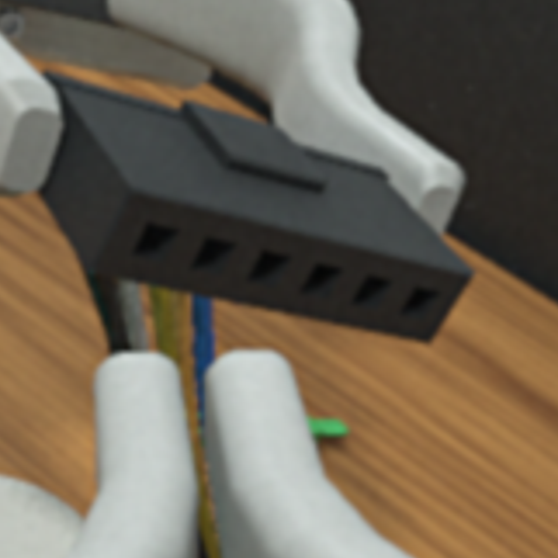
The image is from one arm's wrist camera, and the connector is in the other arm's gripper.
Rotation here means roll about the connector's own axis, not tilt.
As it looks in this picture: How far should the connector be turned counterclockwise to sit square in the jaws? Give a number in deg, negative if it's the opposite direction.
4

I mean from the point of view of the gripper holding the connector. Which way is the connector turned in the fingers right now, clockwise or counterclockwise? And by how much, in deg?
Counterclockwise, 4 degrees

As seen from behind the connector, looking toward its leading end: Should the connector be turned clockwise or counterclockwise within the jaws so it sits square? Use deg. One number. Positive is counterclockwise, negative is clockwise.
-4

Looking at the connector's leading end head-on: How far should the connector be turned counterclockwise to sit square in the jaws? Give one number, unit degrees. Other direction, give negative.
4
